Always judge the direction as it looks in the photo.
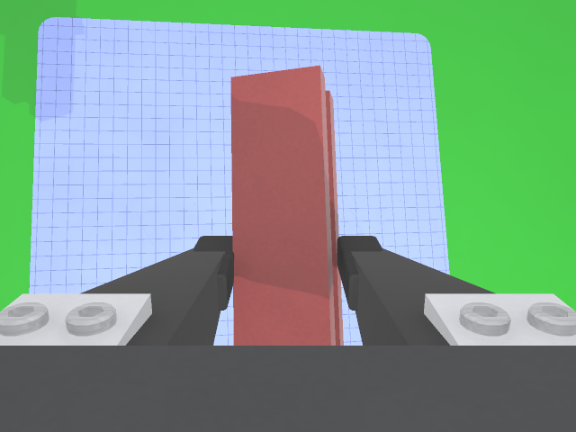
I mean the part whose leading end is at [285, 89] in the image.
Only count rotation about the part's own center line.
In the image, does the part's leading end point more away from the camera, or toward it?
Away
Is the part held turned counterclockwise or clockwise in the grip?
Counterclockwise
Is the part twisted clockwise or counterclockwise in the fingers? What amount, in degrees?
Counterclockwise, 13°
